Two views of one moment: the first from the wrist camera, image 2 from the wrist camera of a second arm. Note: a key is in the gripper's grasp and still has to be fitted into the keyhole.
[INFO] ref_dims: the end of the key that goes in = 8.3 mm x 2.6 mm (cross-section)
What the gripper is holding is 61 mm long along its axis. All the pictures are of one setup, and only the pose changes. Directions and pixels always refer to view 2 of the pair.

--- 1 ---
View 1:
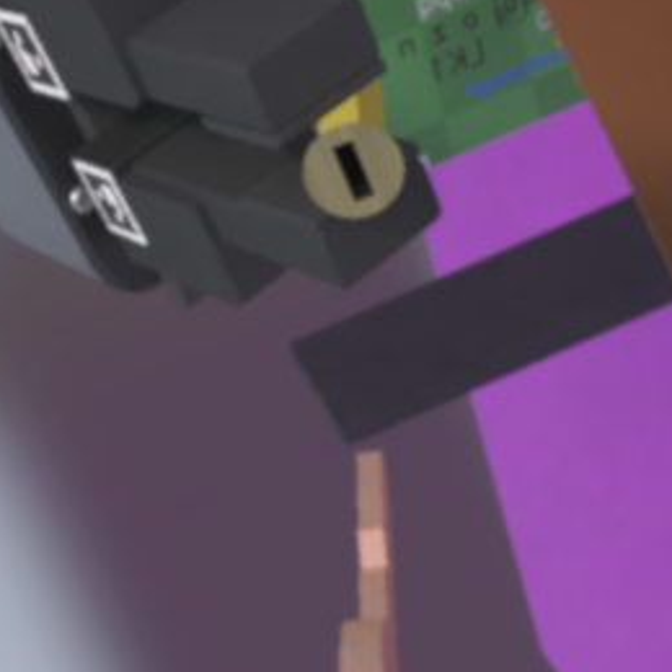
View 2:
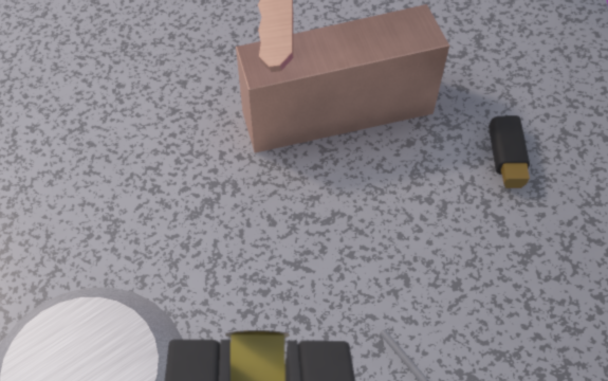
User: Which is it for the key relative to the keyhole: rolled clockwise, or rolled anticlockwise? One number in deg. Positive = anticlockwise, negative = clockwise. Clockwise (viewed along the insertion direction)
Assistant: -13

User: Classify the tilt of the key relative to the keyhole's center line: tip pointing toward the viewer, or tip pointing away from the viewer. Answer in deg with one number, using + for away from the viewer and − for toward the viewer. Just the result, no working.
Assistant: 0

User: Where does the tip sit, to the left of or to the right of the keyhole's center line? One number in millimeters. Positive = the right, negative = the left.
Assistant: +4.1
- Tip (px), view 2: (275, 68)
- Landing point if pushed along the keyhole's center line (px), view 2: (275, 335)

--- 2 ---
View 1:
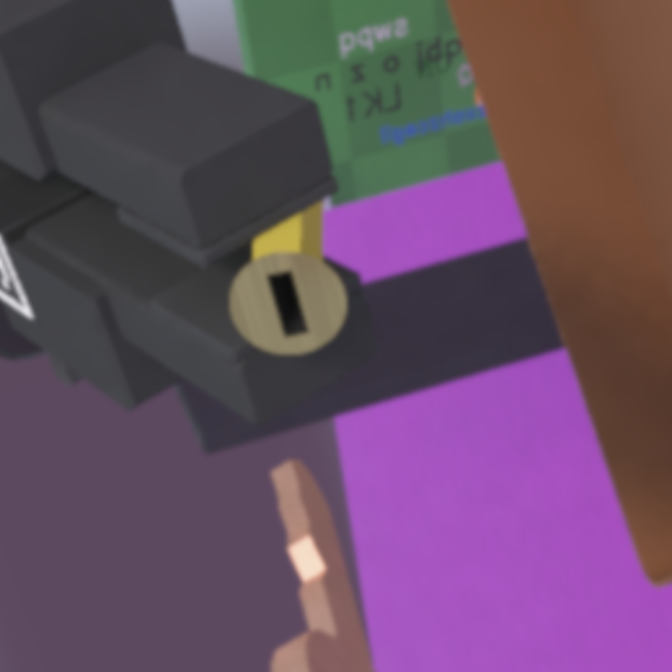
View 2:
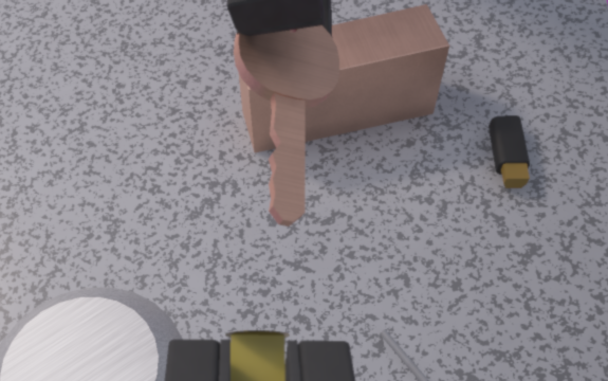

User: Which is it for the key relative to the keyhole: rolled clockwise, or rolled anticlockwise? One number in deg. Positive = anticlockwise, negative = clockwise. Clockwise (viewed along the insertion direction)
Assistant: +18

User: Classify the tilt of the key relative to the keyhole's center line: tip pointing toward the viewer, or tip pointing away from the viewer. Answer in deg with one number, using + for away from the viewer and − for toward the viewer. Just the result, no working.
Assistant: -10

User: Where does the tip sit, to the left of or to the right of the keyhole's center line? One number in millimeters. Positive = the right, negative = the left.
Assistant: +6.4
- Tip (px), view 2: (285, 223)
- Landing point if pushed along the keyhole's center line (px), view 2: (286, 335)

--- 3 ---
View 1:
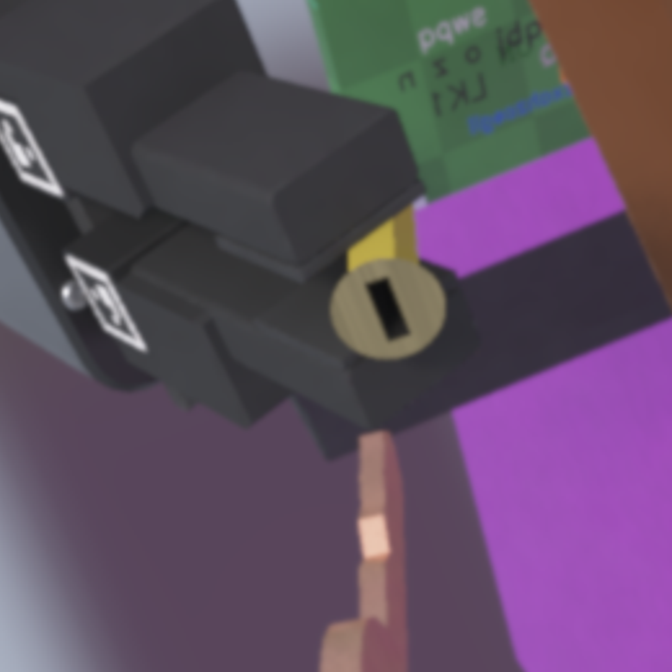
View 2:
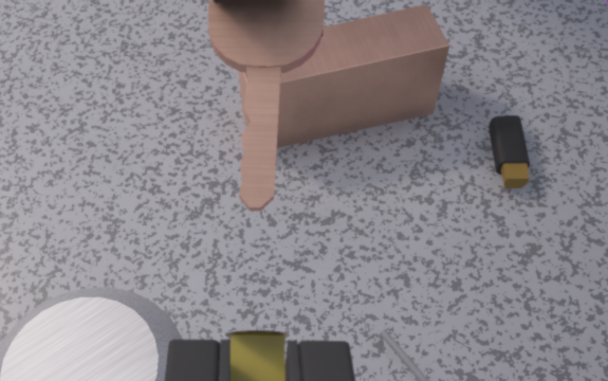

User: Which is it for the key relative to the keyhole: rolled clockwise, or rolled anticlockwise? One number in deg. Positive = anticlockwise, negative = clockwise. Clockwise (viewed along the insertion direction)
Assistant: -3

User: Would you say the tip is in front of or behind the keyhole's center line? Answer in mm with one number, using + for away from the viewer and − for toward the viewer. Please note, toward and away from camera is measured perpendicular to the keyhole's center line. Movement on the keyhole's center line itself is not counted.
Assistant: -1.5

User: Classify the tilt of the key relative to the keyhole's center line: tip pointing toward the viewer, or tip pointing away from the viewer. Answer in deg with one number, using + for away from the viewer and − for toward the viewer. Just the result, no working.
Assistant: +2

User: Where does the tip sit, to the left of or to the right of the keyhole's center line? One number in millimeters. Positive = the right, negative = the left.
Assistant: -0.7
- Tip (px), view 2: (254, 209)
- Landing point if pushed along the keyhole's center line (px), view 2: (254, 334)
